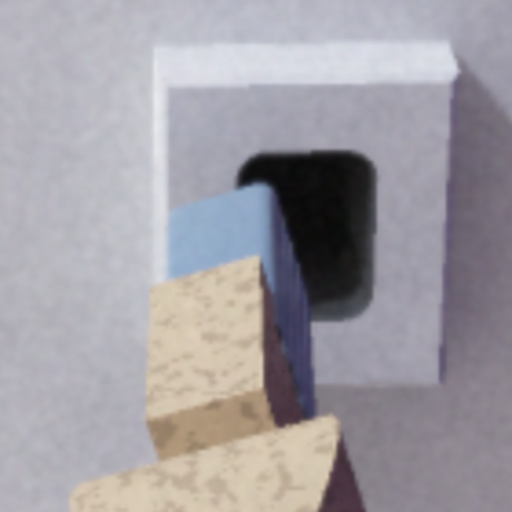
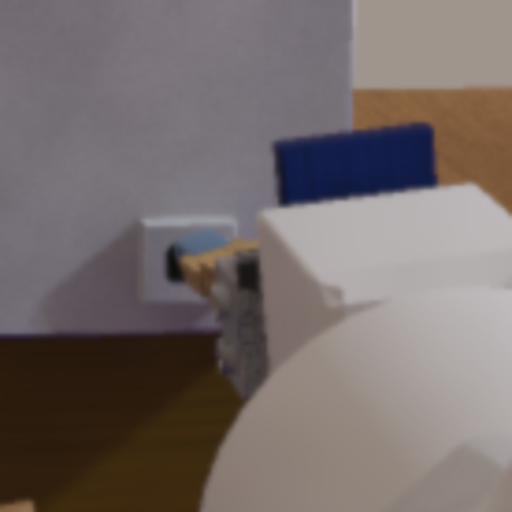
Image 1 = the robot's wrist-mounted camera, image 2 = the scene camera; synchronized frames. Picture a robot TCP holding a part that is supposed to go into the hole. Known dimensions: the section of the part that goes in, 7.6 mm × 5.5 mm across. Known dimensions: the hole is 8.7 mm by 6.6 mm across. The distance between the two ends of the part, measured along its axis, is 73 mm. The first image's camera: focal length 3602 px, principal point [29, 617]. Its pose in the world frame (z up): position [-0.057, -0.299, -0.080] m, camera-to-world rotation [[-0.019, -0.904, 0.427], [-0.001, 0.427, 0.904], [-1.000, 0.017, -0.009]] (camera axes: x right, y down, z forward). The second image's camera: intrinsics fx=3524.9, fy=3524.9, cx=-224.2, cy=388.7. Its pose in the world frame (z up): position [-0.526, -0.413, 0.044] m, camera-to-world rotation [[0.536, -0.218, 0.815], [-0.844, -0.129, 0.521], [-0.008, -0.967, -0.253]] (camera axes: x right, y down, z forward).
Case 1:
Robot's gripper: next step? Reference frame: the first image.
Swing the part's rear end 3 deg right, pivoting on its tip. Twist it 17 deg clockwise, as seen from its rear end. Shift the part 3.5 mm right and 0.9 mm to the far side. Then push it straight in.

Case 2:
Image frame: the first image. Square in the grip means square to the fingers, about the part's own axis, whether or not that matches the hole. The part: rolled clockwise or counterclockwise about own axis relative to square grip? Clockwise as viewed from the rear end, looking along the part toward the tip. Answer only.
Counterclockwise
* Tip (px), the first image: [239, 261]
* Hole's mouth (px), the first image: [305, 237]
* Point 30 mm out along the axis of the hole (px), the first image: [363, 489]
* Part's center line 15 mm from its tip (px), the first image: [240, 382]
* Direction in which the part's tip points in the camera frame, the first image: [0.05, -0.46, 0.89]
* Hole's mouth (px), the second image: [190, 263]
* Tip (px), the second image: [196, 248]
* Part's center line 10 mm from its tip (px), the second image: [207, 257]
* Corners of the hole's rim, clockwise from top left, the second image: [167, 246], [214, 245], [214, 280], [166, 282]
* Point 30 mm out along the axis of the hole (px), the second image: [225, 301]
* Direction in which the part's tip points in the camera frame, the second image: [-0.09, -0.19, 0.98]
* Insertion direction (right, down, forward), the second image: [-0.09, -0.25, 0.96]
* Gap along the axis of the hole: 3.7 mm
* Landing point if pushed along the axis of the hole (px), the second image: [192, 244]
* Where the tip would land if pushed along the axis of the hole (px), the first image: [234, 235]
